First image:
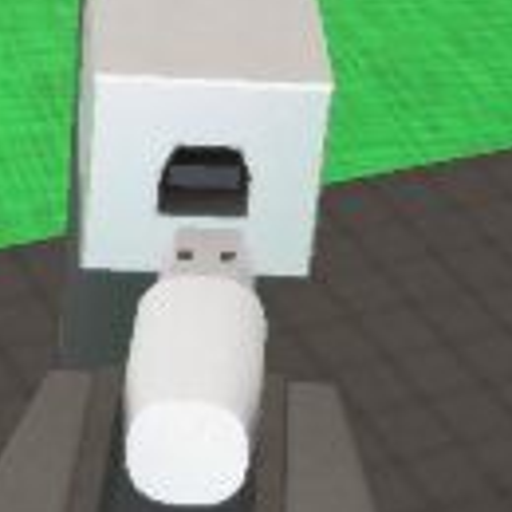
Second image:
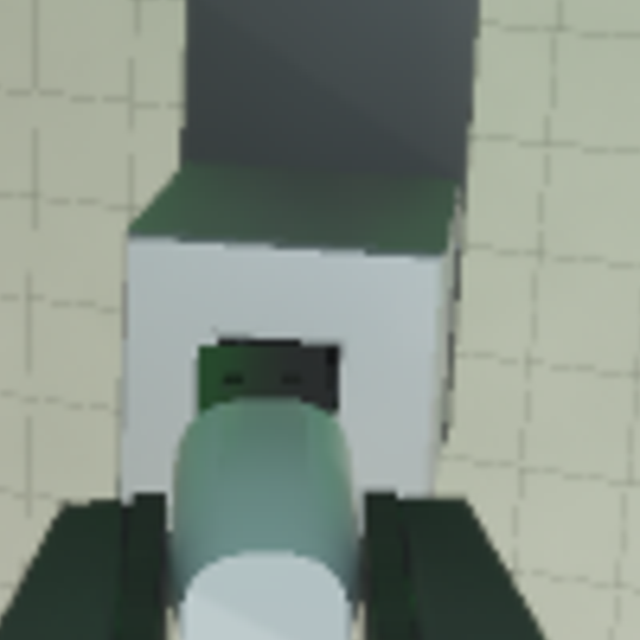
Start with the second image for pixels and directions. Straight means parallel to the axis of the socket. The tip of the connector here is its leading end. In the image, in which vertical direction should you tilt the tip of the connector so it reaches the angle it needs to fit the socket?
Down
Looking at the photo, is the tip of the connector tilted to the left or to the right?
To the left.
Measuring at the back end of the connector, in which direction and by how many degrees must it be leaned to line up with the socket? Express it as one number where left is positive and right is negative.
+6°
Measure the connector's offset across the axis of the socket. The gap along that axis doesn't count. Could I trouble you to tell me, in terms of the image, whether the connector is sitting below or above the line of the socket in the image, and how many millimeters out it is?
Above, 2 mm
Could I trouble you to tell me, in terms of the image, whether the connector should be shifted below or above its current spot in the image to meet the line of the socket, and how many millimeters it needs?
Below, 2 mm
